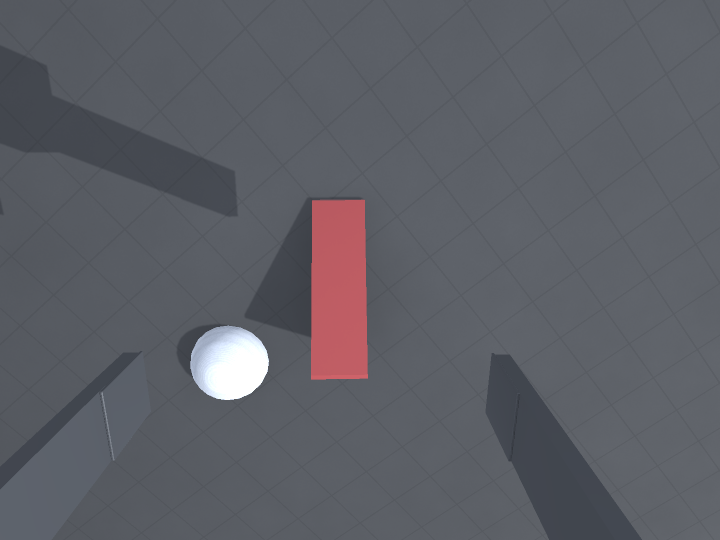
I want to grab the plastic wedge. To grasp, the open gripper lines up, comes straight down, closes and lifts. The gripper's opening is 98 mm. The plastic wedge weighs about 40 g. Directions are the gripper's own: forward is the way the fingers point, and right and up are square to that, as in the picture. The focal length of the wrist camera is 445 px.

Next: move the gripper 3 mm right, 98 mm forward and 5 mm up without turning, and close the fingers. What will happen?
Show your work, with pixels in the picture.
Open fingertips: (241, 268) and (439, 270)
Their height above the table: 10 mm
Way in: clear.
The fingers overlap it by 16 mm from their tips.
Width at the pads: 25 mm
Once gripped, the pads press on it head-on.
Weight: about 40 g
Center of mass: (340, 302), 15 mm horizontally from the middle of where it's gripped
The pads can hold that.
Answer: It's held firmly, and lifts cleanly.

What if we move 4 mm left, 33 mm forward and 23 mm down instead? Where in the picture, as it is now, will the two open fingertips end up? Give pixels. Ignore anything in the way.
(184, 390) and (447, 391)

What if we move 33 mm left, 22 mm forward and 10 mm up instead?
(70, 319) and (371, 320)
